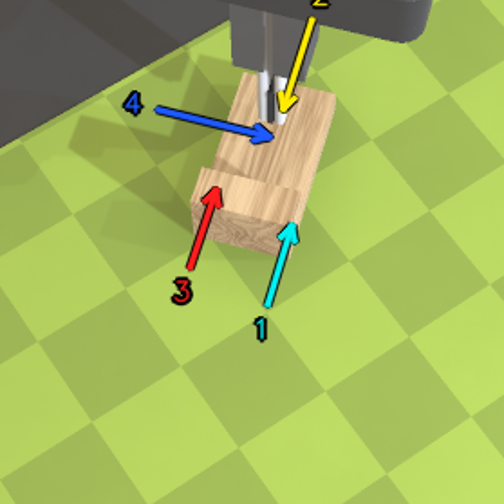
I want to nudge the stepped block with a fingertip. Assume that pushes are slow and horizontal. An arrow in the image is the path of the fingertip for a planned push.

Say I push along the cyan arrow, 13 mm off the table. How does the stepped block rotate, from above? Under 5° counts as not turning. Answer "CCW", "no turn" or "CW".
CCW
